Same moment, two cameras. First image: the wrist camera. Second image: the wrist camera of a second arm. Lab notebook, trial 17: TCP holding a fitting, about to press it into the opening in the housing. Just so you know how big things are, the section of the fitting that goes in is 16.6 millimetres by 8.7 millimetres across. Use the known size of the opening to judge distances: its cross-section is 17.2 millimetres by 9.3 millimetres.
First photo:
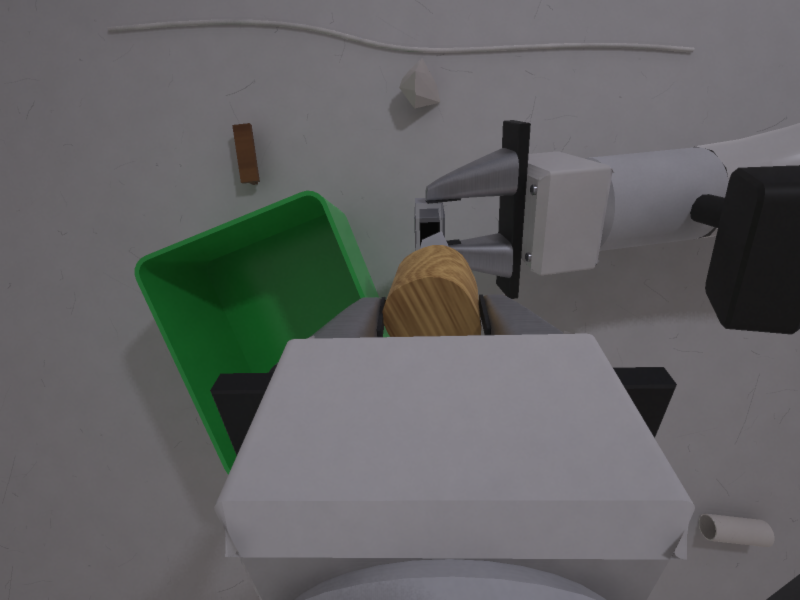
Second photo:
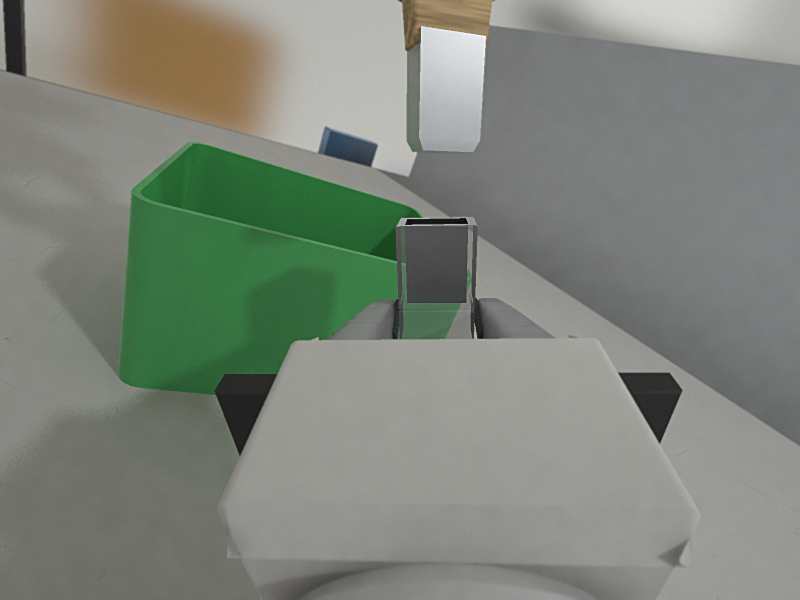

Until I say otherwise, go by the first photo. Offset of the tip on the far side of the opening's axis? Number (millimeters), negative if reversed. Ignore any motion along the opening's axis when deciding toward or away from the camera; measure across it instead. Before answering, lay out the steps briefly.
The first photo: tip at (440, 250), opening at (430, 240)
The second photo: tip at (442, 152), opening at (436, 221)
Let g be the gap along the axis, d the offset away from the first photo's camera, and s the offset to the right in the first photo
s ≈ 4.2 mm
In the first photo it looks 4.8 mm out along the axis: 0.33 g + 0.94 d - 0.03 s = 4.8
In the second photo it looks 17.4 mm out along the axis: 0.99 g - 0.01 d - 0.17 s = 17.4
Solving: g = 18.3 mm, d = -1.2 mm
So: -1.2
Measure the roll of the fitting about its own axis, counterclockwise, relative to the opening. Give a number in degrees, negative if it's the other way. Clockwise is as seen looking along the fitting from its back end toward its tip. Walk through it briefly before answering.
Across its tip, its midline runs from (432, 254) to (448, 247)
Matched to the opening, that would run from (432, 250) to (449, 250)
So it's rolled about 25° counterclockwise
So: 25
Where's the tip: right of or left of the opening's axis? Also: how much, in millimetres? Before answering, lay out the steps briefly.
Tip at (440, 250), opening at (430, 240)
Gap along the axis ≈ 18.4 mm
Pushed straight in, it lands at (438, 236)
Its miss has a component of 9.2 px right
Scale that way ≈ 2.17 px/mm
Offset = 9.2 / 2.17 = 4.2 mm
So: Right, 4.2 mm
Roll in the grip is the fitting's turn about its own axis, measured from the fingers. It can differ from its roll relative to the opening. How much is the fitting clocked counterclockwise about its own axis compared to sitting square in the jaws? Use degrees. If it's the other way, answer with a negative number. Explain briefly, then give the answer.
Across its tip, its midline runs from (432, 254) to (448, 247)
Square in the fingers, that would run from (432, 250) to (449, 250)
So it's rolled about 25° counterclockwise
So: 25
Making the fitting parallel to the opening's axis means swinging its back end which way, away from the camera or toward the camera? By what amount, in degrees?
Away, 2 deg
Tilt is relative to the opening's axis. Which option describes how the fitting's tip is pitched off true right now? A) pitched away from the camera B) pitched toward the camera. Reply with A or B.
A
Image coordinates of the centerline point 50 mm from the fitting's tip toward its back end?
(434, 303)
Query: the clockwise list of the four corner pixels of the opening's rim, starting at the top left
(419, 222), (440, 221), (440, 257), (420, 257)
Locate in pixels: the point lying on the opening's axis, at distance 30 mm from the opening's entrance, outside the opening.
(431, 265)
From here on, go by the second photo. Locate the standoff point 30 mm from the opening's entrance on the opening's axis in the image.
(436, 103)
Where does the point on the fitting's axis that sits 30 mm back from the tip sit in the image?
(446, 17)
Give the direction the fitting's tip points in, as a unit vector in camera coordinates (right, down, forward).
[-0.01, 0.96, 0.28]
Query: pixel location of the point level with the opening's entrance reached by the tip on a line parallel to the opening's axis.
(442, 223)
